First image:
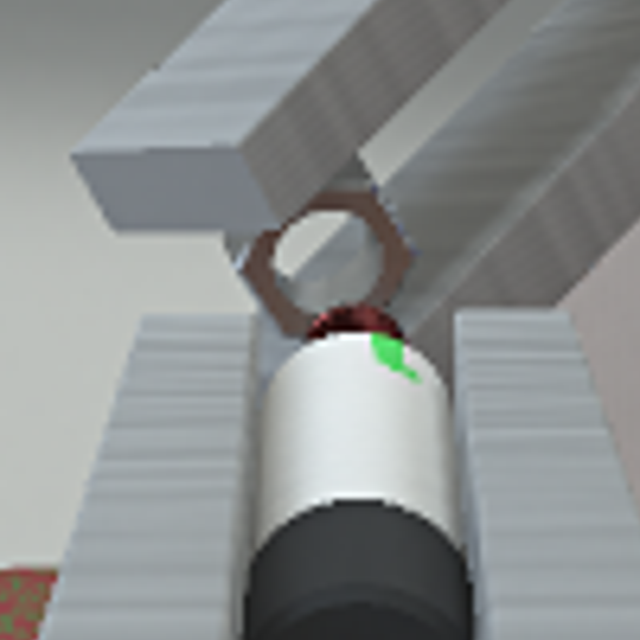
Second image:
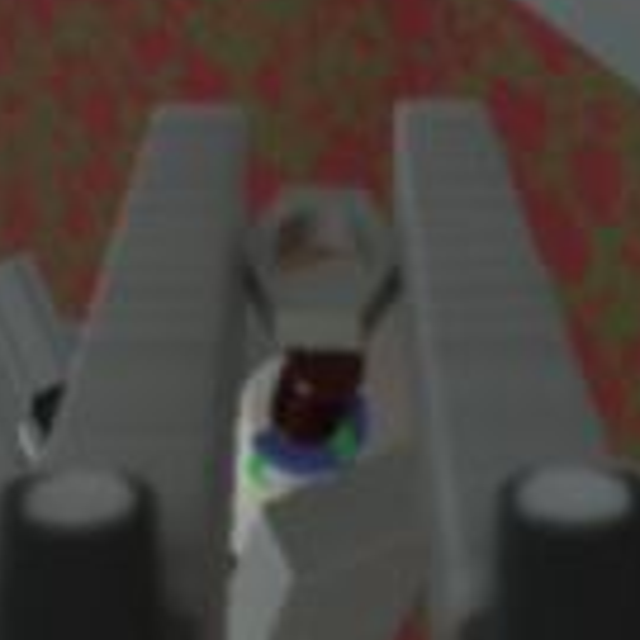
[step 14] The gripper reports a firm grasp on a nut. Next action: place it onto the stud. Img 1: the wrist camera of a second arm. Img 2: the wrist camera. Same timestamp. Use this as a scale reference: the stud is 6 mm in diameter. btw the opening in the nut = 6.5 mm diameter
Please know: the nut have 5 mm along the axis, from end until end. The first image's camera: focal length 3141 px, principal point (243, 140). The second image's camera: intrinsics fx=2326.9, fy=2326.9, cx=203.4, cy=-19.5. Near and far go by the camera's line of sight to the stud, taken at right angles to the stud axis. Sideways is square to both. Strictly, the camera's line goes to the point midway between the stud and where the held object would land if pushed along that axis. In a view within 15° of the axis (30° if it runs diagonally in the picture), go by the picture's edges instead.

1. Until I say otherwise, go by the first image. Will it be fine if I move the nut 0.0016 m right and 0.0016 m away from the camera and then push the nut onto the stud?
No. Tilt the nut's rear end 10 degrees right and 5 degrees away from the camera, pivoting on its leading end. Then make that move, and push it straight on.
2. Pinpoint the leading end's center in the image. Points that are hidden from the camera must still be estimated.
(327, 262)
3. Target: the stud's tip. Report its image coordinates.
(355, 352)
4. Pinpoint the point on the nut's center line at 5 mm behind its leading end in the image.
(313, 231)
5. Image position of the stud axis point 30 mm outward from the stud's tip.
(354, 203)
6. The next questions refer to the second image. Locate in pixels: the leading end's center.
(321, 287)
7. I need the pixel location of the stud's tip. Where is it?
(327, 360)
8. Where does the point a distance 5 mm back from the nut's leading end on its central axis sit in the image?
(321, 249)
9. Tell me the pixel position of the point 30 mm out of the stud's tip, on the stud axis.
(401, 186)
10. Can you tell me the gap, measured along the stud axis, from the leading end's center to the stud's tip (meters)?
0.0117 m
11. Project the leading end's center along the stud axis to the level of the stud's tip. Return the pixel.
(297, 349)
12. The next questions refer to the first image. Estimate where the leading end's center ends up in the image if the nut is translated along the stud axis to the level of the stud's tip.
(326, 324)
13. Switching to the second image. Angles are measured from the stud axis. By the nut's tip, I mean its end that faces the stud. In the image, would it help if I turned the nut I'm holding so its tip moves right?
No
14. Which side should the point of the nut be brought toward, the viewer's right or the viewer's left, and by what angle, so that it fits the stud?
The viewer's left, 11°
